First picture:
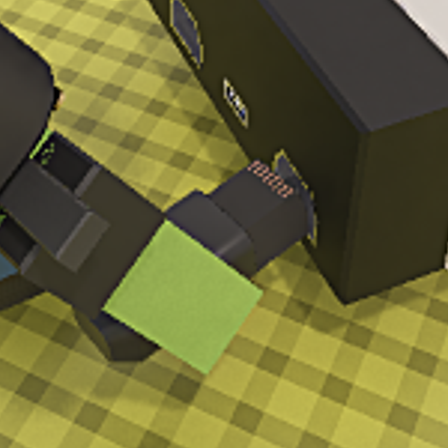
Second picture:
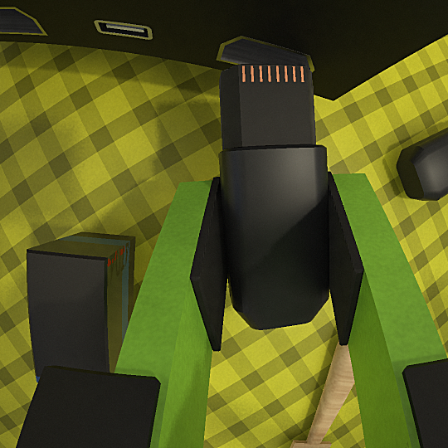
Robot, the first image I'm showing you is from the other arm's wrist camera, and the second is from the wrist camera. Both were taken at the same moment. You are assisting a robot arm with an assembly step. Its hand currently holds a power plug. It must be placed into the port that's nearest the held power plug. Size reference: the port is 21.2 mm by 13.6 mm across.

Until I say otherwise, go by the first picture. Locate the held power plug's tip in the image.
(279, 191)

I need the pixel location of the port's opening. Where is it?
(294, 192)

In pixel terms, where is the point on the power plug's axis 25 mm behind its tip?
(203, 247)

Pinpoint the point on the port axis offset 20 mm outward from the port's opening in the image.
(223, 216)

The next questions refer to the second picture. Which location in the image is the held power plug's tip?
(266, 71)

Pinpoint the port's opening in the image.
(267, 58)

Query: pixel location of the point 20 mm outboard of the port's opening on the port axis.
(251, 136)

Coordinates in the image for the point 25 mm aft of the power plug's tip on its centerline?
(272, 179)

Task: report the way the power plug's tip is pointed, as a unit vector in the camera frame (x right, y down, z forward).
[-0.05, -0.98, -0.19]

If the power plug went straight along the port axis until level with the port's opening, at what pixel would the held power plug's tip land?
(270, 54)

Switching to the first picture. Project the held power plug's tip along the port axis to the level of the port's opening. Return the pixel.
(295, 185)

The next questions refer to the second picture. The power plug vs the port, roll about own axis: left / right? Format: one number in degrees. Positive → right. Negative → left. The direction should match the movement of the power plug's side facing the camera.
-2

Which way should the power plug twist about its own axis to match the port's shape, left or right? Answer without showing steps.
Right

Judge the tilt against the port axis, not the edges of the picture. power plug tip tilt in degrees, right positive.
-14

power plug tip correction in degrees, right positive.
14

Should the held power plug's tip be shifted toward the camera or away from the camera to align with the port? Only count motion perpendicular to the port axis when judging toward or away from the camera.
Away

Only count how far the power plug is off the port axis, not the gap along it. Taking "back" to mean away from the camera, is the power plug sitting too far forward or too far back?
too far forward

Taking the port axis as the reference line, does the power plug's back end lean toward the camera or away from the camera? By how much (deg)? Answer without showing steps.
9° away

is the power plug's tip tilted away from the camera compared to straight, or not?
no

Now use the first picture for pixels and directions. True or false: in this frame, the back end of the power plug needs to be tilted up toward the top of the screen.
True
